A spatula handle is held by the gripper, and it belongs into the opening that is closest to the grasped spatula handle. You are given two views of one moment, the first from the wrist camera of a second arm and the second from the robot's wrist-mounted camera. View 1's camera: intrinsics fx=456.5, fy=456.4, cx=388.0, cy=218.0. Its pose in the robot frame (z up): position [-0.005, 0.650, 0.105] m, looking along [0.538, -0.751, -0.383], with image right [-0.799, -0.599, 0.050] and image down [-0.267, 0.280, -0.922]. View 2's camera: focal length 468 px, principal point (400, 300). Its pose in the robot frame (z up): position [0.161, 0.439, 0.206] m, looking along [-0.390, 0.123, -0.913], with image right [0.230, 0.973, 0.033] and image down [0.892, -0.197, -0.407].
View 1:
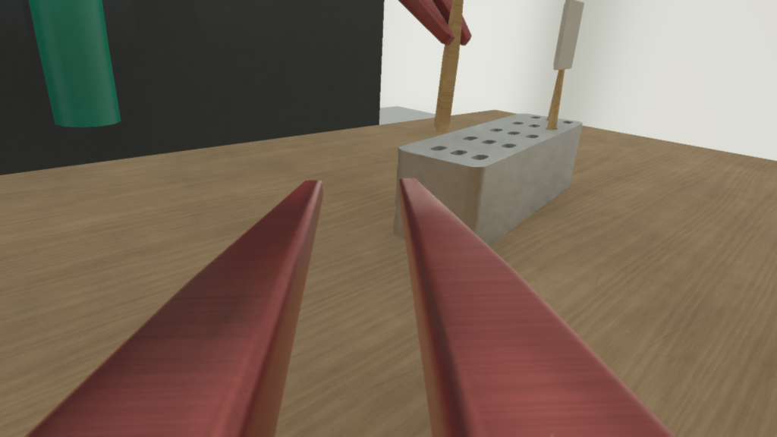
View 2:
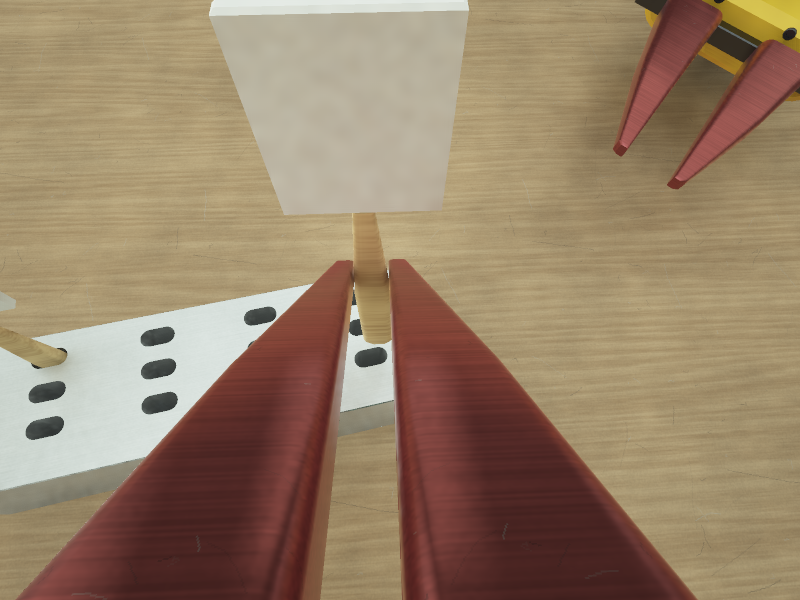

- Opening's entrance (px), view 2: (370, 357)
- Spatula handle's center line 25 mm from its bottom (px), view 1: (447, 80)
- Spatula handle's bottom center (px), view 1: (440, 132)
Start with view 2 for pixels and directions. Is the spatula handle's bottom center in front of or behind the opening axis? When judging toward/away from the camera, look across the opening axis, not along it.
Behind
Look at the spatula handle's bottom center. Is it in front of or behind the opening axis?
Behind
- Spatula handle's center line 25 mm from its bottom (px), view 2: (375, 310)
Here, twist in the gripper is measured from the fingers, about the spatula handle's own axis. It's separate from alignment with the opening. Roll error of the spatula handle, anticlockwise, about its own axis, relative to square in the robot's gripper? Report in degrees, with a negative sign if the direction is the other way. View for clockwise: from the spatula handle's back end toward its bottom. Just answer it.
0
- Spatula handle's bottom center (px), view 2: (378, 340)
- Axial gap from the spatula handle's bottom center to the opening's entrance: 9 mm
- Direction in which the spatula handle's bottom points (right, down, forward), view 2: [0.00, 0.43, 0.91]
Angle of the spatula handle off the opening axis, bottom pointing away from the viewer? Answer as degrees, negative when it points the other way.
-1
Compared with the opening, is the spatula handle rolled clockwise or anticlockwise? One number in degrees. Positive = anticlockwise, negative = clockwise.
-11
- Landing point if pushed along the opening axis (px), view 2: (378, 349)
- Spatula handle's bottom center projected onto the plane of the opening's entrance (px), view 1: (439, 150)
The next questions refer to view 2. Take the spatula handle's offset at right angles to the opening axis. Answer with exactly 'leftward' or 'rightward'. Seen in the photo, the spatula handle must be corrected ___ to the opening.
leftward
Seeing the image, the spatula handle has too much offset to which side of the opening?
The right
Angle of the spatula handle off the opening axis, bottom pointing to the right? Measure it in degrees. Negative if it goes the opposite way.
2
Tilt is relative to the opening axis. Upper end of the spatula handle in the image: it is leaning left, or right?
left
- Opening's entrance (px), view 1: (438, 148)
